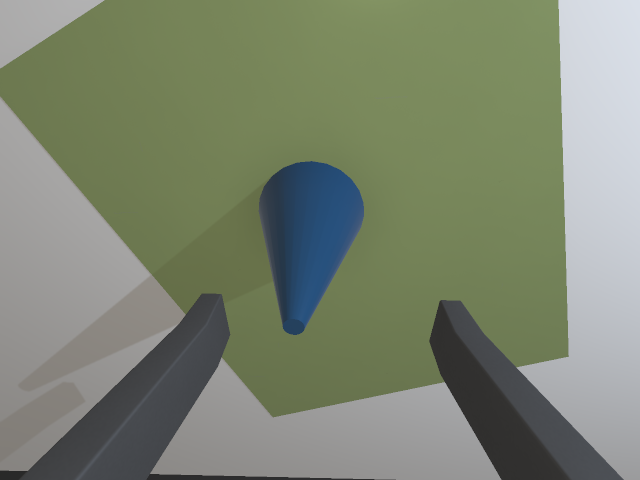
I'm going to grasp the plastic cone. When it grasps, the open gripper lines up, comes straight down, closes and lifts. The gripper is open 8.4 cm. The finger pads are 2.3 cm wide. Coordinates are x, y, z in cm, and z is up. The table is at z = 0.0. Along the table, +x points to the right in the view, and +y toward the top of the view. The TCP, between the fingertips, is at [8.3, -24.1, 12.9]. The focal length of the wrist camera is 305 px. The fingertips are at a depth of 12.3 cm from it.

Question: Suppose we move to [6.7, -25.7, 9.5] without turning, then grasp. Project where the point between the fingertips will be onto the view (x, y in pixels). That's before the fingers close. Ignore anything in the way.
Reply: [299, 294]

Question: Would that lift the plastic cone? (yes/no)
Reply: yes
